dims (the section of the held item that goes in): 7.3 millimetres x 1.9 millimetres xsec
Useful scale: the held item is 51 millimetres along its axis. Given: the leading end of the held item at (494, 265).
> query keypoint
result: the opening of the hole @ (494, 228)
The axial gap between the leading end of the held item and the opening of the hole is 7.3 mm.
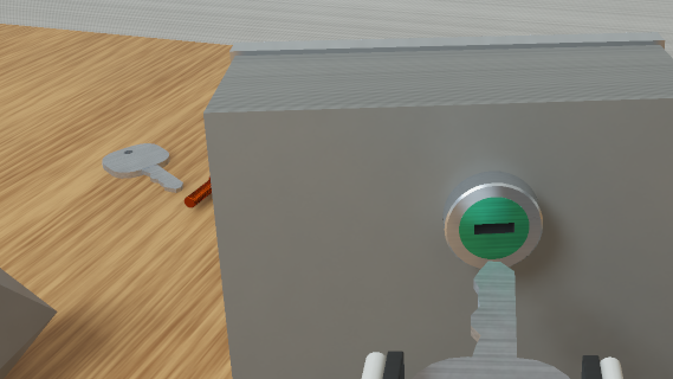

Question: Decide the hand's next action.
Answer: Tilt the held item's tail end 6.6 deg right, pivoting on its tip. Move the held item 1 mm right and 3 mm closer to the camera. Then push it straight in.
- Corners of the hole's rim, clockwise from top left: (474, 224), (514, 222), (514, 232), (474, 234)
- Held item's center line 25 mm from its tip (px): (492, 361)
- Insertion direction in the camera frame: [-0.09, -0.32, 0.94]
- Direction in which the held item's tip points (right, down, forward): [0.03, -0.31, 0.95]
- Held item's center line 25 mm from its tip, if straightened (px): (512, 361)
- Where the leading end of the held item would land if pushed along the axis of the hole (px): (489, 243)
